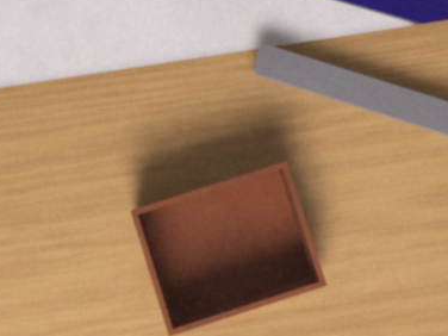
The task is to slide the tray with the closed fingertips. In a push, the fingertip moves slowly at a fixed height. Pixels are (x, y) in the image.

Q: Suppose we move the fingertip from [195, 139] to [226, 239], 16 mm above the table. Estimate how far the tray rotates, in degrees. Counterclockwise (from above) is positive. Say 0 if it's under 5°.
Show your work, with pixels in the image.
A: In the image, it goes mostly down.
The center of mass is at [227, 245].
The push's line passes through the center of mass.
Pushing down, through the center of mass, slides it with almost no turn.
Answer: 0
